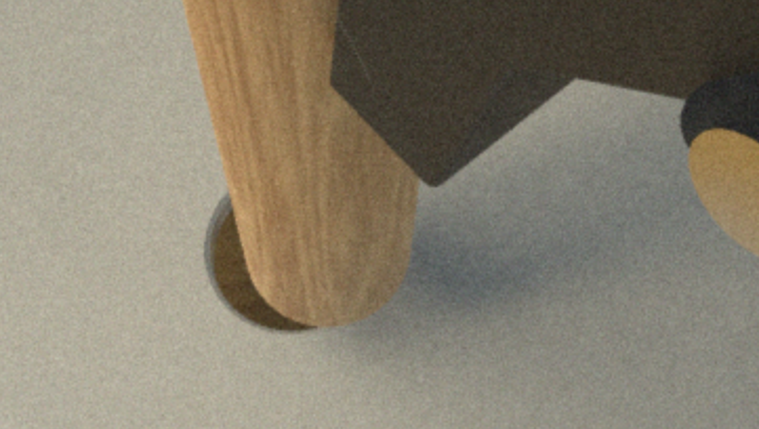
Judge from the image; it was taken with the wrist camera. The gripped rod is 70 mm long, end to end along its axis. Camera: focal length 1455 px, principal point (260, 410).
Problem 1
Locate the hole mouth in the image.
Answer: (293, 246)
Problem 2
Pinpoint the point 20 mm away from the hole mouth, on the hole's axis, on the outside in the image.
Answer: (264, 165)
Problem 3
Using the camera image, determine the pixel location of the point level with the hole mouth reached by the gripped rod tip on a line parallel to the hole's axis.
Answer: (334, 273)
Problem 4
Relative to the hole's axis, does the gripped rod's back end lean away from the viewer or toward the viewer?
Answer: Toward
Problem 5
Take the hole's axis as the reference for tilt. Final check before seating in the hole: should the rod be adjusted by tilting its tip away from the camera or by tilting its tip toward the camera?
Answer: It should be adjusted by tilting its tip 2° toward the camera.
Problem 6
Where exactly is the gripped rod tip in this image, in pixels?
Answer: (327, 249)
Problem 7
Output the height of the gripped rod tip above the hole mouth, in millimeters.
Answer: 7.0 mm
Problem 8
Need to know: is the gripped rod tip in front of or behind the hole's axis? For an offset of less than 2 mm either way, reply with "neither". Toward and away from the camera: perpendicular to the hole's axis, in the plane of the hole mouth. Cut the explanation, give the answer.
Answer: In front
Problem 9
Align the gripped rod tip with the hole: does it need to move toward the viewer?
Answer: No
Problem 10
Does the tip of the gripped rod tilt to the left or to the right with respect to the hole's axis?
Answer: Left
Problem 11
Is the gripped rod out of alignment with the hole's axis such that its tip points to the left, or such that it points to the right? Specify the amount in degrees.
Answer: Left, 4 deg
